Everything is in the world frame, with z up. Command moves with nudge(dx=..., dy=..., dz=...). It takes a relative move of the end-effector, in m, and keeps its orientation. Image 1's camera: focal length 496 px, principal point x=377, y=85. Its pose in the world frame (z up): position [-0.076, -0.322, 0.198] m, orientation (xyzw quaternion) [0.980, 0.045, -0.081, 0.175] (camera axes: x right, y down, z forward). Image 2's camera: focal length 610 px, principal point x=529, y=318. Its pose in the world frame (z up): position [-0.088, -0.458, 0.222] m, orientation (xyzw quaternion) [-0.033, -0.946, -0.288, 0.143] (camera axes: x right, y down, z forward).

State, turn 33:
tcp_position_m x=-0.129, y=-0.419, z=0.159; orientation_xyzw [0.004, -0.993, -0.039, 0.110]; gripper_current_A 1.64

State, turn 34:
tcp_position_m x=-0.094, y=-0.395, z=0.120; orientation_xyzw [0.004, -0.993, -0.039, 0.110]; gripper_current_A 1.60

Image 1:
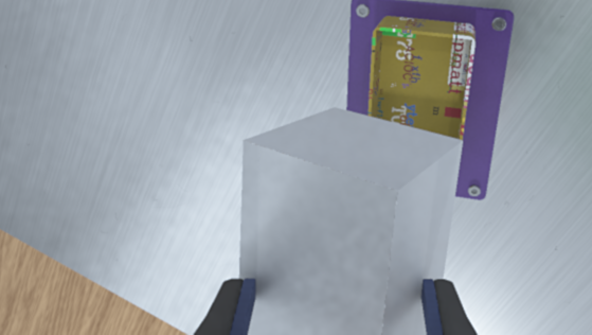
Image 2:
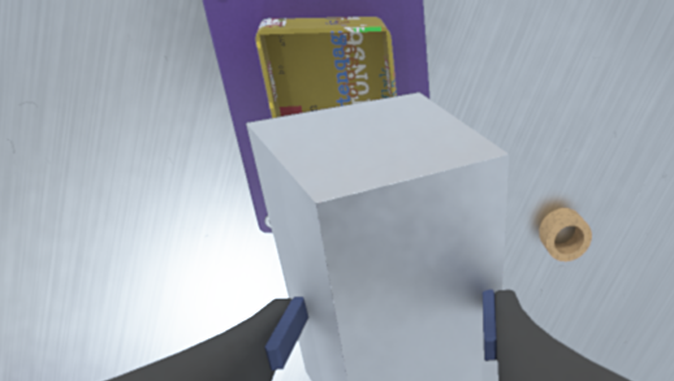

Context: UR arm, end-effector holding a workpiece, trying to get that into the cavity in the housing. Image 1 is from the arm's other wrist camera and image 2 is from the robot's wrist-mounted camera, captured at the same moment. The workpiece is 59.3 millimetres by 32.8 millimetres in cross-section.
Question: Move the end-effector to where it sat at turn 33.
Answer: nudge(dx=-0.035, dy=-0.024, dz=0.039)

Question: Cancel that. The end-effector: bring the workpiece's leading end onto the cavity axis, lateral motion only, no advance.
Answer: nudge(dx=0.000, dy=0.001, dz=0.000)

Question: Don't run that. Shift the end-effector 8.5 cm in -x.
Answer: nudge(dx=-0.085, dy=0.000, dz=0.000)
